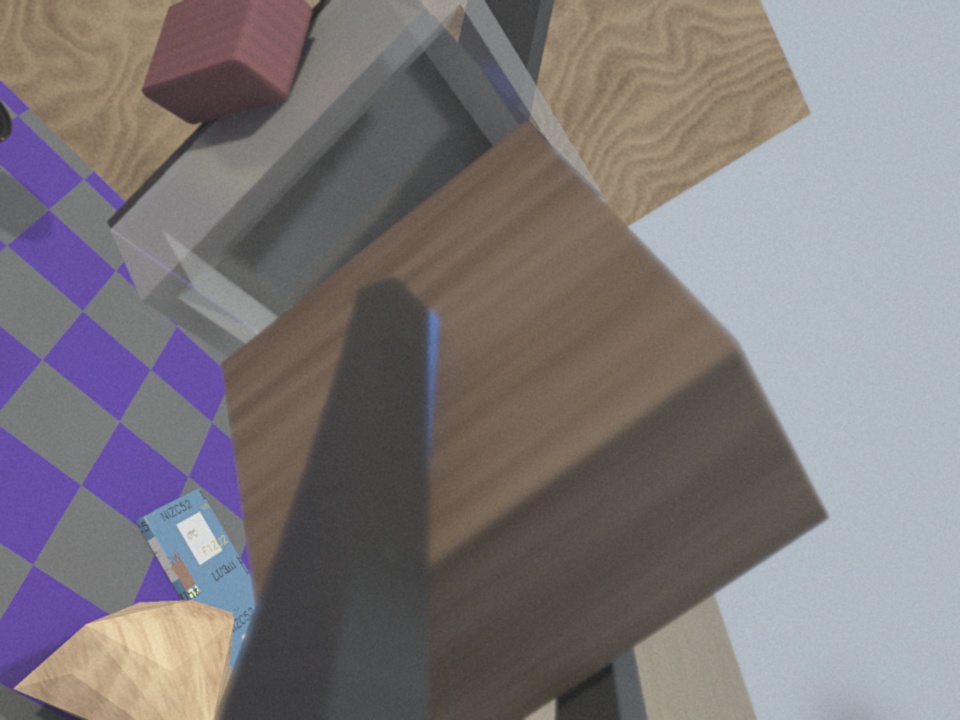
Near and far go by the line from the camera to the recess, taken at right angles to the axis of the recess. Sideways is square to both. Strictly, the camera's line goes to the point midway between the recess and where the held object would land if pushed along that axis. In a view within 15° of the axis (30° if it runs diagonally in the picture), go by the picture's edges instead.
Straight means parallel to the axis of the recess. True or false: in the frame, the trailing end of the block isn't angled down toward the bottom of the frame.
False
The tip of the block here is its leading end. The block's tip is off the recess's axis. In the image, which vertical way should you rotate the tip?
Down
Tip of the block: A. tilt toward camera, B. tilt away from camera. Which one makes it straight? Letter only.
A
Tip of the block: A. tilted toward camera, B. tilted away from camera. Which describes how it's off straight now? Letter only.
B
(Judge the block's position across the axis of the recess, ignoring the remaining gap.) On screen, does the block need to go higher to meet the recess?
Yes
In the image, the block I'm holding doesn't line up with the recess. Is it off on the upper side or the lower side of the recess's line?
lower
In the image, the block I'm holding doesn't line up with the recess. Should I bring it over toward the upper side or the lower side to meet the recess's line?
upper
